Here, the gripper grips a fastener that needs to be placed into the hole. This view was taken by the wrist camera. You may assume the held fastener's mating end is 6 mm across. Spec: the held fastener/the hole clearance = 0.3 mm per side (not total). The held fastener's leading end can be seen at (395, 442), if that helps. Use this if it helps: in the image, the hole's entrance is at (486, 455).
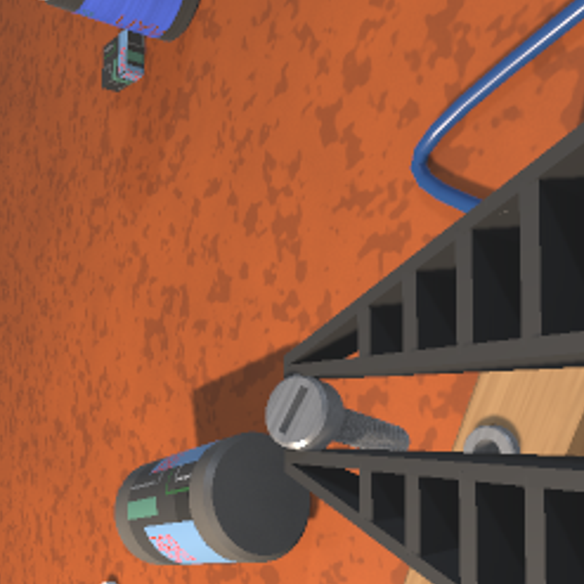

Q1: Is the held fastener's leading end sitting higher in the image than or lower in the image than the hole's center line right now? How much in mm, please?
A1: Higher, 3.4 mm

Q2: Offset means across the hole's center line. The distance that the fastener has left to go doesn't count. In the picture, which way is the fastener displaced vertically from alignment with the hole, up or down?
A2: Up

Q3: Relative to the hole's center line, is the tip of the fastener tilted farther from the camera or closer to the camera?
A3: Farther
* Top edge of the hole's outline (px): (485, 438)
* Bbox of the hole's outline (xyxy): [473, 438, 500, 471]
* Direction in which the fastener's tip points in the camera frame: [0.66, 0.19, 0.72]
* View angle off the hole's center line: 37 degrees
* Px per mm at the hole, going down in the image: 4.9
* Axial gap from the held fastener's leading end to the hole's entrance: 25.7 mm
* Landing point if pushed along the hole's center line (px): (485, 438)
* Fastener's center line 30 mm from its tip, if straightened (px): (263, 447)
